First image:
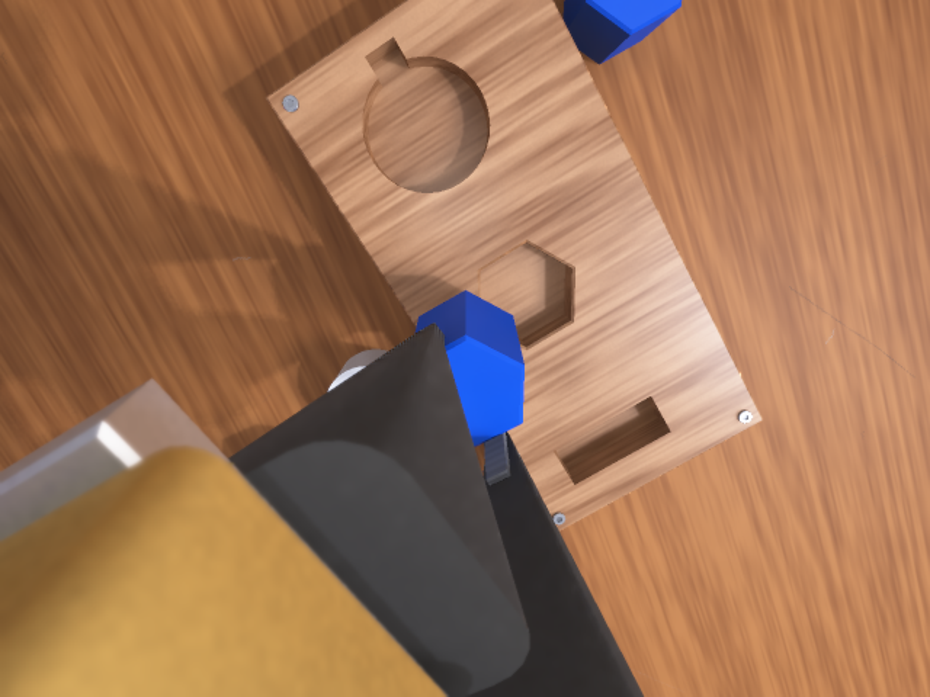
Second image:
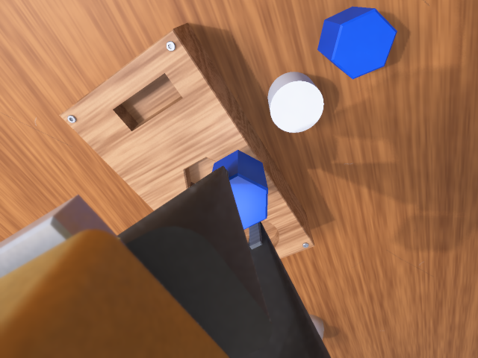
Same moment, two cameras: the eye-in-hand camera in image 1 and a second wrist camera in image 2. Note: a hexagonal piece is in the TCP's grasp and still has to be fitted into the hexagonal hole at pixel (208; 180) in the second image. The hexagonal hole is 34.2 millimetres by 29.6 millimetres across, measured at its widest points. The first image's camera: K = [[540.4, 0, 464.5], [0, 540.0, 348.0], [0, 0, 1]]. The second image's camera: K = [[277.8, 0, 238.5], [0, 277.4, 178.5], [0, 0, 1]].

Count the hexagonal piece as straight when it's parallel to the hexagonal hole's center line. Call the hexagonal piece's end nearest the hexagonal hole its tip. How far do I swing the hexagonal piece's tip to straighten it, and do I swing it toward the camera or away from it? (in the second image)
9.4°, toward the camera
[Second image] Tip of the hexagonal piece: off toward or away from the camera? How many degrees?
Away, 9.4°
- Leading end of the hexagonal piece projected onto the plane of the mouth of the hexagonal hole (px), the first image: x=465, y=331
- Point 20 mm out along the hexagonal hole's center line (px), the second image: x=204, y=199
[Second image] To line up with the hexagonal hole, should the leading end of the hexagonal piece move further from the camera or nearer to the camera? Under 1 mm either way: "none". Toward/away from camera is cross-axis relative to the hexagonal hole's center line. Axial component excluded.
Further
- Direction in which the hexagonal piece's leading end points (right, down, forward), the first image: [0.00, -0.41, 0.91]
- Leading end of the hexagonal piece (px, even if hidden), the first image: x=466, y=339
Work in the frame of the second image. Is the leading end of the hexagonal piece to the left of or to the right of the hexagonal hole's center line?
Right
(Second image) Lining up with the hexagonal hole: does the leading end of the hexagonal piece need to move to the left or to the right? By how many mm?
Left, 17.8 mm
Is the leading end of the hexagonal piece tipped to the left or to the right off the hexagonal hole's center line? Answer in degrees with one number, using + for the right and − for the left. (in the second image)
-0.2
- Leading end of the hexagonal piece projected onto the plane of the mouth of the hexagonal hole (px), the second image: x=238, y=166
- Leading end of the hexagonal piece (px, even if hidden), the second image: x=238, y=175
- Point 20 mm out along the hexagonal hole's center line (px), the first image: x=536, y=307
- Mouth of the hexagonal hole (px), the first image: x=526, y=296
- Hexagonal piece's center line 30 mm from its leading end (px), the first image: x=466, y=385
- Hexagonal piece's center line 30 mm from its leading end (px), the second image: x=238, y=198
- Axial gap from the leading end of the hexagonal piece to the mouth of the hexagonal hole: 10.7 mm
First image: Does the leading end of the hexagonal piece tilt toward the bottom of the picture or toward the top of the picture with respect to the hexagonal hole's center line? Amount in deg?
Up, 9.2°
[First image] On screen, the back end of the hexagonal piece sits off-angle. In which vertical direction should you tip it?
Up
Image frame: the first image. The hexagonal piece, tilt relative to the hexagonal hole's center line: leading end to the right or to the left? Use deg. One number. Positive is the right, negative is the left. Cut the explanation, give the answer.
1.6
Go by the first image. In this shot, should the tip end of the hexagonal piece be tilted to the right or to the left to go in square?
It should be tilted to the left.
